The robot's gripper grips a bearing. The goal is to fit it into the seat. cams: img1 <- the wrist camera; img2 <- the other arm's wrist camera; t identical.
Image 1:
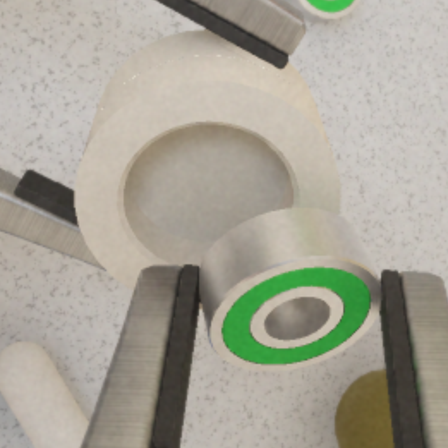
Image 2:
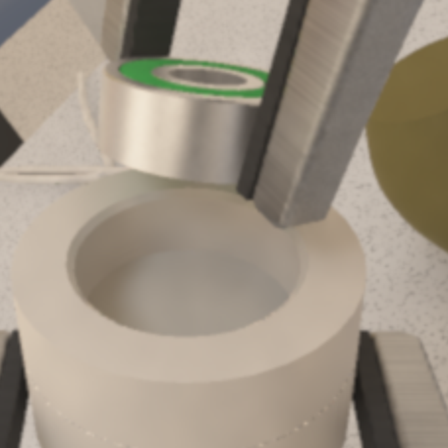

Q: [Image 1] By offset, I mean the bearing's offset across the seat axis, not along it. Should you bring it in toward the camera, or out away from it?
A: In toward the camera

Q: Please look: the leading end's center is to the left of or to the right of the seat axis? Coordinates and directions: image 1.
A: right

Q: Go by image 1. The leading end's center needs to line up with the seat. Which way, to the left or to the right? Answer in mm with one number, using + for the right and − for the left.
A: -10.2

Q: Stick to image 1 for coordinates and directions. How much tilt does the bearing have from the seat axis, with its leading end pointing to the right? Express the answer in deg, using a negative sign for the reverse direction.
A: -7.9

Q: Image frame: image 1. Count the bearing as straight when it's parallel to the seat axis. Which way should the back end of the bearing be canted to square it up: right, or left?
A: It should be canted left.

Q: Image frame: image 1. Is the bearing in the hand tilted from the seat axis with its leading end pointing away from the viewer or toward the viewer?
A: toward

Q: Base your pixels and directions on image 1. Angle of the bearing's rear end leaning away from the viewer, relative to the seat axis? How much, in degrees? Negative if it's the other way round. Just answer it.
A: 14.5

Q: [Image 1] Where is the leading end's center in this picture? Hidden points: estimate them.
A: (281, 269)

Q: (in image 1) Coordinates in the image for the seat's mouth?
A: (209, 204)

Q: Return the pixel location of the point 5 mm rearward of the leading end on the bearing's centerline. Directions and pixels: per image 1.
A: (289, 294)

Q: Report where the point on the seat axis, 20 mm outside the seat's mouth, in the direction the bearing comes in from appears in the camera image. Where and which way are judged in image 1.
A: (210, 283)

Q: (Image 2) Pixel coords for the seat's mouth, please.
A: (186, 253)

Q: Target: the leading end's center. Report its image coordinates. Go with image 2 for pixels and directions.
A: (198, 150)

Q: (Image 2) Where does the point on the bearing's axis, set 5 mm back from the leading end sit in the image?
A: (203, 112)

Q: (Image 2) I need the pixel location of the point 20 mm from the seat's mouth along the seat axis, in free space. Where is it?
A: (182, 101)

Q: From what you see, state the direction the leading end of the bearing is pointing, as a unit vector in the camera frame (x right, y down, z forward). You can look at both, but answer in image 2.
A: [-0.09, 0.95, 0.31]

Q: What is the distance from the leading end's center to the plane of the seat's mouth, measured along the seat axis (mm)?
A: 6.0 mm

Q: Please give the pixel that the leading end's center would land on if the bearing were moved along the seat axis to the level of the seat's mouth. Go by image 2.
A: (199, 190)

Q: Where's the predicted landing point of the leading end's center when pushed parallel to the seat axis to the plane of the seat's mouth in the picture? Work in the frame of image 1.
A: (278, 246)
